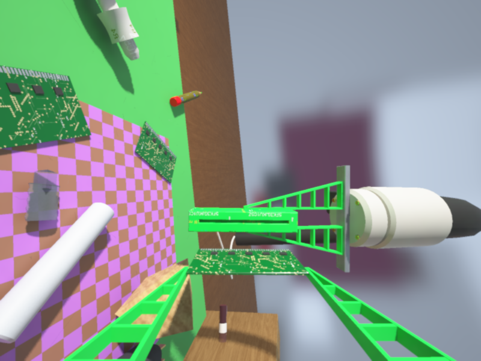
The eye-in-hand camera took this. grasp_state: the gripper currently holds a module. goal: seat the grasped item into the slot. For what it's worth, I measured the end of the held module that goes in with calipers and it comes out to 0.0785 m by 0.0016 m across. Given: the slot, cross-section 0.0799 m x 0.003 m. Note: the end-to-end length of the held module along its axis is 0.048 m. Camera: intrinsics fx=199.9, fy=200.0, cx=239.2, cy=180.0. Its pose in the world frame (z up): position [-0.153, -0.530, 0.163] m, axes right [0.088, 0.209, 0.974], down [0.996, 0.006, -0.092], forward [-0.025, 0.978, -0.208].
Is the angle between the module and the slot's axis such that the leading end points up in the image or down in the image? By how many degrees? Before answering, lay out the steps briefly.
Leading end at [244, 249]
30 mm back along its center line: [246, 263]
If it were straight, that would be at [246, 263]
The difference has a component of 0.0 px down in the image
At about 1.4 px/mm, that's 0.0 / 1.4 = 0.0 mm
Its rear end leans asin(0.0 / 30) = 0° that way
Answer: 0°

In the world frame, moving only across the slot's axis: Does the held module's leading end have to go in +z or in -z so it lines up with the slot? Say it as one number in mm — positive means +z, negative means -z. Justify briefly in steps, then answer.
Move right ≈ 0.1 mm, along [0.09, 0.24, 0.97]
Move down in the image ≈ -24.1 mm, along [1.00, -0.02, -0.09]
z: 0.1 × 0.97 + -24.1 × -0.09 = 2.3 mm
Answer: 2.3

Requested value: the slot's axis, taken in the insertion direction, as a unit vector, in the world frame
[0.00, 0.97, -0.24]

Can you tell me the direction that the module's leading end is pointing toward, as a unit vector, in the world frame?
[0.00, 0.97, -0.24]

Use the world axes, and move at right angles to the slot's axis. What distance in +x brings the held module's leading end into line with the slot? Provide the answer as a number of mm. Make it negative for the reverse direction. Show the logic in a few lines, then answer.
Move right ≈ 0.1 mm, along [0.09, 0.24, 0.97]
Move down in the image ≈ -24.1 mm, along [1.00, -0.02, -0.09]
x: 0.1 × 0.09 + -24.1 × 1.0 = -24.1 mm
Answer: -24.1

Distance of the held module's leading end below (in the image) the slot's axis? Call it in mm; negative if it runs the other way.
24.1

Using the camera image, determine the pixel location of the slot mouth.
[244, 221]

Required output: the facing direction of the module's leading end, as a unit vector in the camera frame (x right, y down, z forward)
[-0.03, 0.03, 1.00]

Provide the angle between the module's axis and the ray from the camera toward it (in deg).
18°

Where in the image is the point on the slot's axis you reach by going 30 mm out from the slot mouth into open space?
[246, 229]

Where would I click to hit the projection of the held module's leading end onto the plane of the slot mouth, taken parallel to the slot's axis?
[244, 249]
